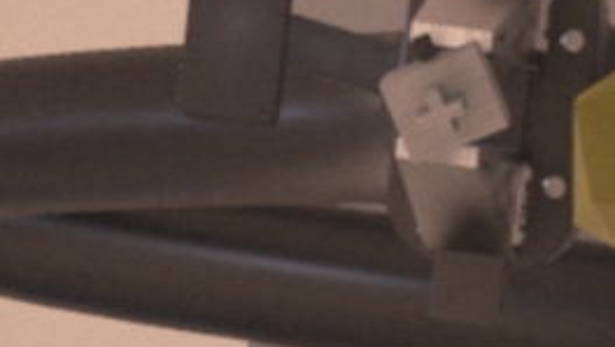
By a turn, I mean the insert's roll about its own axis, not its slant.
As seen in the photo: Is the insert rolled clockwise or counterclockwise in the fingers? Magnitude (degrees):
Counterclockwise, 30°
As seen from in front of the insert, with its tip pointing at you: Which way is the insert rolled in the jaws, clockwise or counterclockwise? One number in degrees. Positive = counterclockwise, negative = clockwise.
30
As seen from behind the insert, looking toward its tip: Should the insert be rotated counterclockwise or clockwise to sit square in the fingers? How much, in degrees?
Counterclockwise, 30°
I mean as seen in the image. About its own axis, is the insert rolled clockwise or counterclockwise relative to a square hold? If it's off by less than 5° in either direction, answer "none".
Counterclockwise
